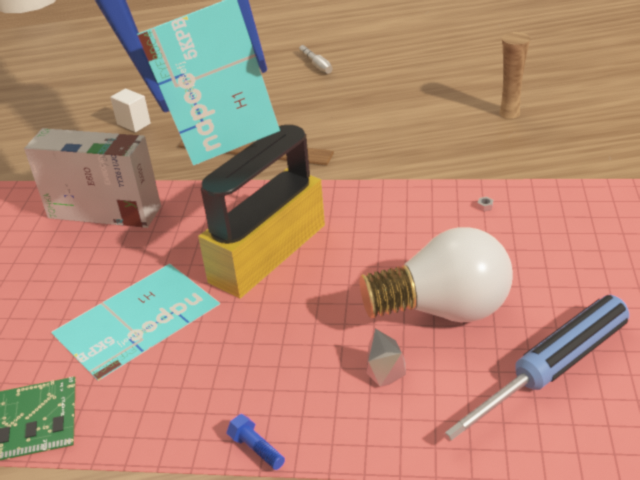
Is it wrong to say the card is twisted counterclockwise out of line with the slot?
Yes

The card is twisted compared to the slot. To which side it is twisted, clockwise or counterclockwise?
Clockwise

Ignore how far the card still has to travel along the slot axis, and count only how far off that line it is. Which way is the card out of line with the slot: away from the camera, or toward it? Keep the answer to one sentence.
It is out of line toward the camera.

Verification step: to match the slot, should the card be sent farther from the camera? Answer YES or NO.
YES

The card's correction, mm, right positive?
11 mm

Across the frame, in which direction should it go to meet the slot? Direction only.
right

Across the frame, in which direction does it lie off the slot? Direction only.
left

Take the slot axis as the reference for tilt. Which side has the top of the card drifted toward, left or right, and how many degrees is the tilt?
Left, 10.0°

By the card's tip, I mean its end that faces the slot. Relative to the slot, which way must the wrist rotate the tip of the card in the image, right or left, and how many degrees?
Left, 10.0 degrees

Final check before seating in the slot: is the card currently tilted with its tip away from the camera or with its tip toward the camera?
It is tilted with its tip 2.2° away from the camera.

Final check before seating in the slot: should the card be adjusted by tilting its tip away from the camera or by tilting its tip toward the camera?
It should be adjusted by tilting its tip 2.2° toward the camera.
